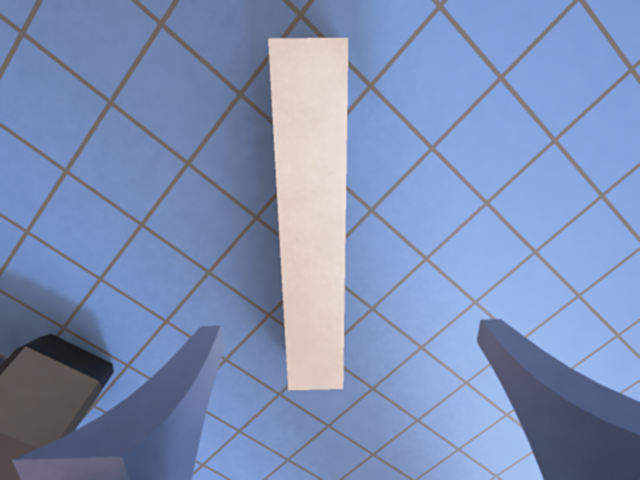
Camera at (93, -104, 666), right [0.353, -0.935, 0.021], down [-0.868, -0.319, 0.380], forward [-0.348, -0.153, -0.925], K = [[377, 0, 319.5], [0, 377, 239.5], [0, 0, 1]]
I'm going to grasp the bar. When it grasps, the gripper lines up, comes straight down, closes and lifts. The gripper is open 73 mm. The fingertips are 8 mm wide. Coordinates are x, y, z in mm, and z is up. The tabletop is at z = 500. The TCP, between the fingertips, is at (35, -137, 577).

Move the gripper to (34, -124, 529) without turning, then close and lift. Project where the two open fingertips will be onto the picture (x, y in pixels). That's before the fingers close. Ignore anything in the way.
(214, 254) and (397, 250)

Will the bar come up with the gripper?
No.

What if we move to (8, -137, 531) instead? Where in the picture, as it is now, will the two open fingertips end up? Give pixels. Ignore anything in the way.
(229, 318) and (401, 314)

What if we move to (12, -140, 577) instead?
(211, 397) and (448, 391)
